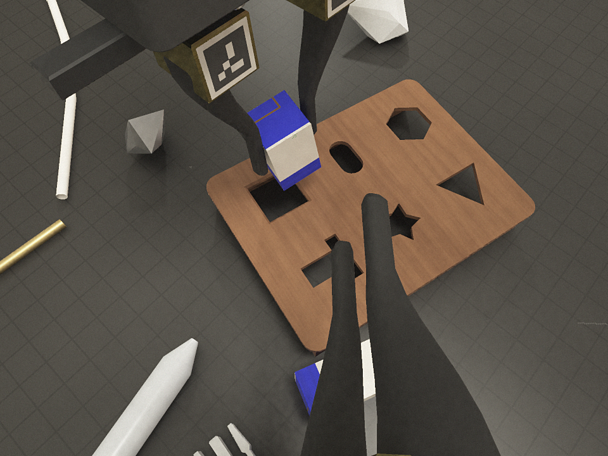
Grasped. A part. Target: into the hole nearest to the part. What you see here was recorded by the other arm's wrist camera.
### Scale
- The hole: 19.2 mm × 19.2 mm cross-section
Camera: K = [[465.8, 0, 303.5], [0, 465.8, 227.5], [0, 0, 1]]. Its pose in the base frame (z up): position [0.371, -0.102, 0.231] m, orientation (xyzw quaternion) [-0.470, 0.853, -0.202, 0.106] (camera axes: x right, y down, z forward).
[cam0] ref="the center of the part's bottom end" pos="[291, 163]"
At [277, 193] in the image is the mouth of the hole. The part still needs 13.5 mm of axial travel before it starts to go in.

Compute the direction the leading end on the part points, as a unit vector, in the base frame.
[-0.01, -0.18, -0.98]

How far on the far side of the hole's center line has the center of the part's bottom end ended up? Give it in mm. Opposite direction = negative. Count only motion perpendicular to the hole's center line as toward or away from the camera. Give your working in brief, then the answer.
Leading end at [291, 163], hole at [277, 193]
Gap along the axis ≈ 13.5 mm
Pushed straight in, it lands at [291, 181]
Its miss has a component of 11.6 px farther from the camera
Scale that way ≈ 2.0 px/mm
Offset = 11.6 / 2.0 = 5.8 mm
Answer: 5.8

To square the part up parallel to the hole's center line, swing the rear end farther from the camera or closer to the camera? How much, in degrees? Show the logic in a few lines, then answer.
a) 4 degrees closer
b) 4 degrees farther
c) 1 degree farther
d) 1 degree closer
Leading end at [291, 163]
30 mm back along its center line: [276, 121]
If it were straight, that would be at [289, 114]
The difference has a component of 5.2 px closer to the camera
At about 2.28 px/mm, that's 5.2 / 2.28 = 2.3 mm
Its rear end leans asin(2.3 / 30) = 4° that way, so its leading end points farther from the camera
Answer: b

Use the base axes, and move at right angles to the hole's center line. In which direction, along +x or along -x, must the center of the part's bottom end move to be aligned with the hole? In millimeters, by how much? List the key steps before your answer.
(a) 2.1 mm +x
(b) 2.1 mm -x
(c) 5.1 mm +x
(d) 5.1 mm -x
Move right ≈ -6.3 mm, along [-0.48, -0.88, 0.00]
Move farther from the camera ≈ -5.8 mm, along [0.88, -0.48, 0.00]
x: -6.3 × -0.48 + -5.8 × 0.88 = -2.1 mm
Answer: b

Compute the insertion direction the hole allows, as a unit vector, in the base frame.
[0.00, 0.00, -1.00]

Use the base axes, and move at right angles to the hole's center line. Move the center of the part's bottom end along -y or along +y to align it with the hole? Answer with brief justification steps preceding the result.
Move right ≈ -6.3 mm, along [-0.48, -0.88, 0.00]
Move farther from the camera ≈ -5.8 mm, along [0.88, -0.48, 0.00]
y: -6.3 × -0.88 + -5.8 × -0.48 = 8.3 mm
Answer: +y

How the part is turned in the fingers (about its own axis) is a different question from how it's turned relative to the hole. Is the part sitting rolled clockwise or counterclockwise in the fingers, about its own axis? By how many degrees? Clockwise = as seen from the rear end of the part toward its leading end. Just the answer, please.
14 degrees clockwise

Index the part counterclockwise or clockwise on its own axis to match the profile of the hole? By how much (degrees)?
1 degree counterclockwise

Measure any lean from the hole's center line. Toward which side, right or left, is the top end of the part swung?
left

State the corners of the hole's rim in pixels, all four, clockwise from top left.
[246, 187], [285, 167], [308, 199], [269, 221]

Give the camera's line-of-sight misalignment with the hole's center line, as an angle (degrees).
31

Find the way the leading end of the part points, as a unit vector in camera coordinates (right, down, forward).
[0.15, 0.36, 0.92]

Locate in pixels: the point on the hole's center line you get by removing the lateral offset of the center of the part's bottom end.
[276, 176]

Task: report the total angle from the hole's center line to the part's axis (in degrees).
10
